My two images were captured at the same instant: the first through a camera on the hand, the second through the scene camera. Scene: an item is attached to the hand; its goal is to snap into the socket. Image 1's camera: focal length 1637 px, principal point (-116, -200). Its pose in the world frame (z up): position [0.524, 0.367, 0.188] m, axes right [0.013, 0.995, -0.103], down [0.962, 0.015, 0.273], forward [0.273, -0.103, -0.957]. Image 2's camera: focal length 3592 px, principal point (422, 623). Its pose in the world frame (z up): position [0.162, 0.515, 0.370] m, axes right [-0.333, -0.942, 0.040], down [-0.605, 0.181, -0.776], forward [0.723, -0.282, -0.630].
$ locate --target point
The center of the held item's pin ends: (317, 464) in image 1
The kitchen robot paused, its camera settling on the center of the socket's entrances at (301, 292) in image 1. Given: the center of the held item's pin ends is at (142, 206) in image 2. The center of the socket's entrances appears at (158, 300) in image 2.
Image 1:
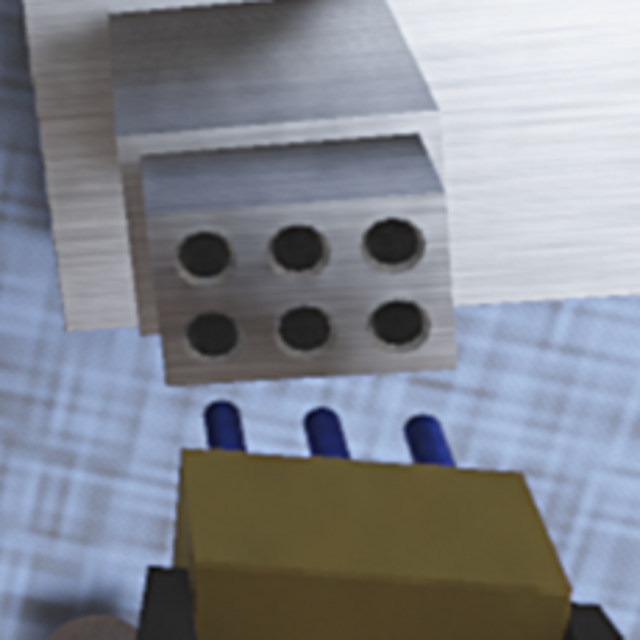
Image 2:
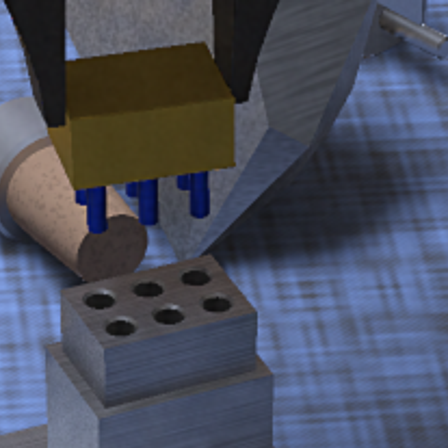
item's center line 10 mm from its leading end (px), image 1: (338, 551)
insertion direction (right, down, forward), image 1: [0.10, -0.27, 0.96]
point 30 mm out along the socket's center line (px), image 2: (157, 132)
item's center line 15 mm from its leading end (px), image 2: (140, 122)
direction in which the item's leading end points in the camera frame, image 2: [-0.03, 0.77, 0.63]
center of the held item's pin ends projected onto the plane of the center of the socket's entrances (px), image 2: (142, 271)
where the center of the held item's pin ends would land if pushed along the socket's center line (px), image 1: (297, 376)
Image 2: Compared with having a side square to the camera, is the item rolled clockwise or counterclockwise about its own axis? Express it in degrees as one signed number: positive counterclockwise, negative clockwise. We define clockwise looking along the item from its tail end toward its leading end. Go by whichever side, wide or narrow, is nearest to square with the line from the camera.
+13
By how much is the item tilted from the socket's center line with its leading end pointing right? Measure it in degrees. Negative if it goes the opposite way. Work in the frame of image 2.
+1
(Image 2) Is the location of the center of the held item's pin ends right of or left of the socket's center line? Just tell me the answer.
left
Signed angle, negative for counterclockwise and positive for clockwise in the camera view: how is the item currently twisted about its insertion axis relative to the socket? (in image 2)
9°
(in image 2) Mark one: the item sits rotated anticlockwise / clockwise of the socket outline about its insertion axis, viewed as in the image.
clockwise
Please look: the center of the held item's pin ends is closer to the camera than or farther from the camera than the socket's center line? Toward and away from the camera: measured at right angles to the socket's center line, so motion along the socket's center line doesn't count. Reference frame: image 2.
farther
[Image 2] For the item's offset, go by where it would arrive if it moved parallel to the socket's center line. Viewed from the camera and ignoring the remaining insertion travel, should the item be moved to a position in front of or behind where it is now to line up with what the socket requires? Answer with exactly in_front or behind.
in_front
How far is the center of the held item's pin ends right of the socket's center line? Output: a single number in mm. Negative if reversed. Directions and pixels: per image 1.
-2
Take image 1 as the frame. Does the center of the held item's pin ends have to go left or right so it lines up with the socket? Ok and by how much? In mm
2 mm right
